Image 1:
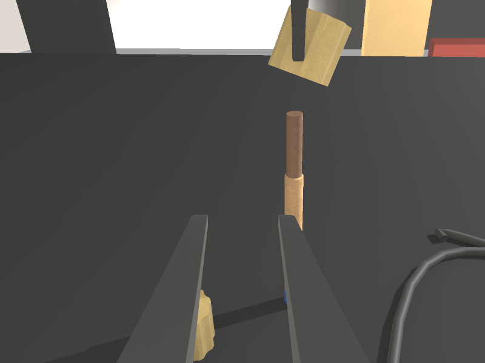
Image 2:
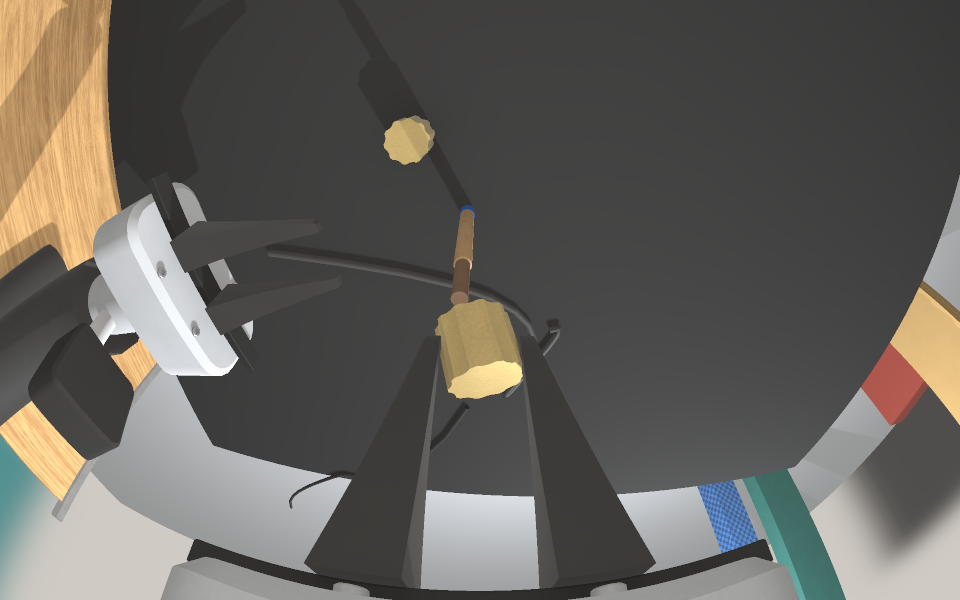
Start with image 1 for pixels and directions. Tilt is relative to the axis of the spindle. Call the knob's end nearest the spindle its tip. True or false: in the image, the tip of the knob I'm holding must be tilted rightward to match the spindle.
True
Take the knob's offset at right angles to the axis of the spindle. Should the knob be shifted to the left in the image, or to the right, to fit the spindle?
It should be shifted to the left.
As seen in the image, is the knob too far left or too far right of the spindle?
Too far right
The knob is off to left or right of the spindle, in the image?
Right
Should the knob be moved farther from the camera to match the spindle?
No
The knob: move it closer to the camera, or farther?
Closer
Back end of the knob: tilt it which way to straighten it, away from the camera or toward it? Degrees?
Toward the camera, 14°
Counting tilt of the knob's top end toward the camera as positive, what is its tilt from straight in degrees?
-14°
